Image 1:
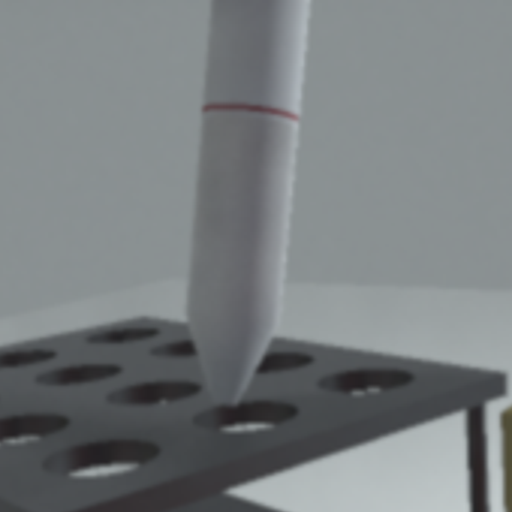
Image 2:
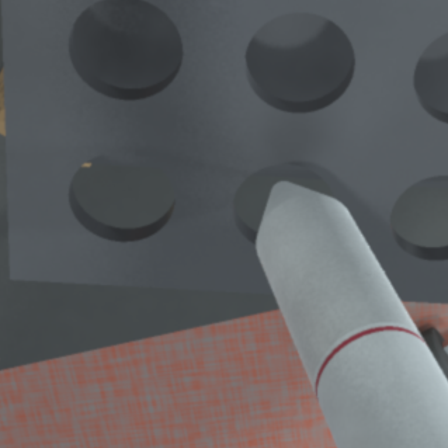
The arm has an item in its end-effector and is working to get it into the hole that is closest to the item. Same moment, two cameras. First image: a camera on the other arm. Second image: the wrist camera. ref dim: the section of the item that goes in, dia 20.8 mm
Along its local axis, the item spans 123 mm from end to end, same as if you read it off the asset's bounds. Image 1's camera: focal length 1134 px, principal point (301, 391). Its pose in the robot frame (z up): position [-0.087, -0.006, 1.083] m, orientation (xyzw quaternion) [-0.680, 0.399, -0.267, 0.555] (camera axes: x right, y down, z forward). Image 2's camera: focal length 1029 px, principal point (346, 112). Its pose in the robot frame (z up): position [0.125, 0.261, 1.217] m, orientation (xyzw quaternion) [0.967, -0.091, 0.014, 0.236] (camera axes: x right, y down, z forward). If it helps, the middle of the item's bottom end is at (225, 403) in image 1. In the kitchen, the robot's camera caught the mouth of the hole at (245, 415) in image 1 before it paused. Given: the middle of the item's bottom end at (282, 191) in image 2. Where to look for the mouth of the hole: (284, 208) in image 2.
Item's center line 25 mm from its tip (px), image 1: (235, 289)
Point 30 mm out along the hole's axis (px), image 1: (232, 278)
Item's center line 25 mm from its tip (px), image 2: (313, 254)
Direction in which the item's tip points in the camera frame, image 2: [-0.31, -0.45, 0.84]
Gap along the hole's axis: 2.0 mm
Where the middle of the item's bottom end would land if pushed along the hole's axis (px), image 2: (282, 186)
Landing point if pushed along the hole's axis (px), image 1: (225, 412)

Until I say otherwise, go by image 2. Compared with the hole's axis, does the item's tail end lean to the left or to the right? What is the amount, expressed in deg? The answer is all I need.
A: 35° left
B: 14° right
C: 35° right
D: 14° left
B

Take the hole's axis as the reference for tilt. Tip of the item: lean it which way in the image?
Right

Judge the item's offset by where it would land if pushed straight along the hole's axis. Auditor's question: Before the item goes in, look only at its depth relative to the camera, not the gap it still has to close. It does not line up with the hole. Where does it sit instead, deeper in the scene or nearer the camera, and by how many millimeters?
Nearer the camera, 5.9 mm

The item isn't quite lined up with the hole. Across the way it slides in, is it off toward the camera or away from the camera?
toward

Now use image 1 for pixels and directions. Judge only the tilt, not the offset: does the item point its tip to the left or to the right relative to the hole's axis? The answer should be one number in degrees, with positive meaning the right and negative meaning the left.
-11

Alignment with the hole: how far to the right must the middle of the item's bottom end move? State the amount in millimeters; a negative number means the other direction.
+4.2

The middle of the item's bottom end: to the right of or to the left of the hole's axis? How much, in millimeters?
4.2 mm left
